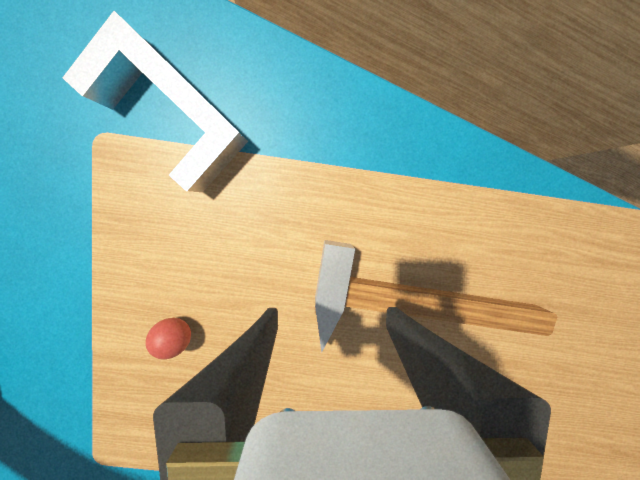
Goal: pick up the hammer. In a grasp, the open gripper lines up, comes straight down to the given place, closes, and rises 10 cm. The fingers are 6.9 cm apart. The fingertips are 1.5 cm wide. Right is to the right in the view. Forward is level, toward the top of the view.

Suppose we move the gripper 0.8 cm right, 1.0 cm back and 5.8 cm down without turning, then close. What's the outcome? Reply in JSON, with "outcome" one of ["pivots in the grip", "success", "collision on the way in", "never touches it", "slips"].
{"outcome": "collision on the way in"}

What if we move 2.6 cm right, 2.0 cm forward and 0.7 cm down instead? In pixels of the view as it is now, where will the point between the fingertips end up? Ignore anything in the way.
[371, 284]

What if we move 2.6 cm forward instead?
[332, 277]

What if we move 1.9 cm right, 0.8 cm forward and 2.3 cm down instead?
[357, 292]

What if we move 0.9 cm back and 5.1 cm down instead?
[328, 299]

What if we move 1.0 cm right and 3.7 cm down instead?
[342, 295]

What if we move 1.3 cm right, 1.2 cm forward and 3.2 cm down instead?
[346, 284]

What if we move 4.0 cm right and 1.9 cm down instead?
[386, 305]
